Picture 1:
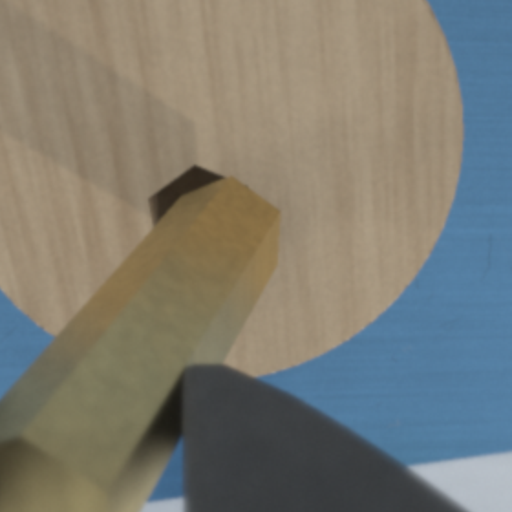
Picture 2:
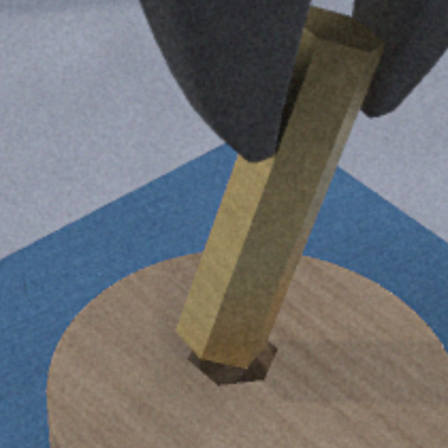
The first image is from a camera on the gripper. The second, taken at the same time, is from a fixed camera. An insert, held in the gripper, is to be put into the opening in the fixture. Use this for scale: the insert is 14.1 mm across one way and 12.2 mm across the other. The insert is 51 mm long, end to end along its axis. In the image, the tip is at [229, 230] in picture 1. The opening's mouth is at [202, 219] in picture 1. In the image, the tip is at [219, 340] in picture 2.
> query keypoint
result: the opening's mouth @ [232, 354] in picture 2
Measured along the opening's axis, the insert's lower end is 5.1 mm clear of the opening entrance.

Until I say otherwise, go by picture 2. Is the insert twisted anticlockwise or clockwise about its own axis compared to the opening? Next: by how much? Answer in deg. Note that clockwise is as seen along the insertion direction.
clockwise, 8°
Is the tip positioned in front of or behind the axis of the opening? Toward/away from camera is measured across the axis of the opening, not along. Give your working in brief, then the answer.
Picture 2: tip at [219, 340], opening at [232, 354]
Picture 1: tip at [229, 230], opening at [202, 219]
Let g be the gap along the axis, d the offset away from picture 2's camera, and s the offset to the right in picture 2
s ≈ -2.1 mm
In picture 2 it looks 1.9 mm out along the axis: 0.7 g + 0.71 d = 1.9
In picture 1 it looks 3.2 mm across the axis (right is positive): -0.67 d - 0.75 s = 3.2
Solving: g = 5.2 mm, d = -2.4 mm
Final answer: in front
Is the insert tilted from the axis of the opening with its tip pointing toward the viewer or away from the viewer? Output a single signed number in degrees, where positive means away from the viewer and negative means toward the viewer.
-14
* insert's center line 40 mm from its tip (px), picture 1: [93, 422]
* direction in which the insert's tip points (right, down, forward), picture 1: [0.23, -0.49, 0.84]
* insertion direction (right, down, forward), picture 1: [-0.11, -0.49, 0.86]
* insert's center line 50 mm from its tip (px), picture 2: [334, 36]
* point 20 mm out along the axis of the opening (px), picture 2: [239, 257]
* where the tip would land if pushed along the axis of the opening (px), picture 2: [218, 364]
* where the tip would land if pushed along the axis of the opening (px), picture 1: [227, 214]
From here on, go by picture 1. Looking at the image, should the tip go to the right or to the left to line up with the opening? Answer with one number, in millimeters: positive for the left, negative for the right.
3.2
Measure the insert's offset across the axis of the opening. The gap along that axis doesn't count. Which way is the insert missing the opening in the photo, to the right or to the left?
It's missing it to the right.
